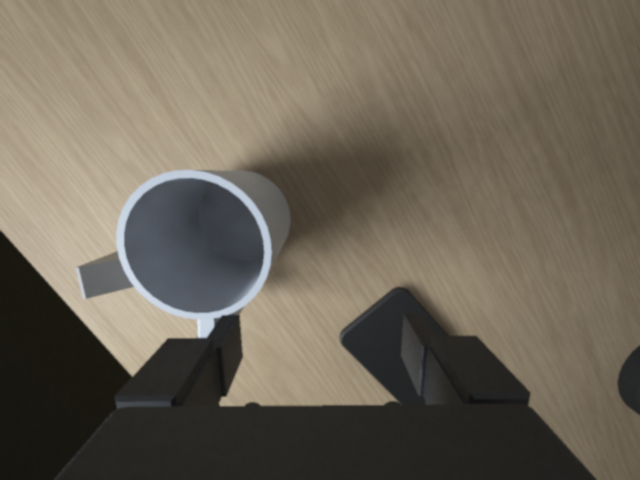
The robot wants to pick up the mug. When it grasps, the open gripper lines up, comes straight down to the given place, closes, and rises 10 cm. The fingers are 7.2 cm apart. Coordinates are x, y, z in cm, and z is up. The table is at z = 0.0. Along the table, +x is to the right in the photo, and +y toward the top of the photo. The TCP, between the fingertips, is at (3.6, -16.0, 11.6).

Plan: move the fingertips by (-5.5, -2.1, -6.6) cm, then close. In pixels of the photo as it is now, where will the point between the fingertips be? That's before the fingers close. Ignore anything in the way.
(241, 309)

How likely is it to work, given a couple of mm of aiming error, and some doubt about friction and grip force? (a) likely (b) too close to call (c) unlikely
a
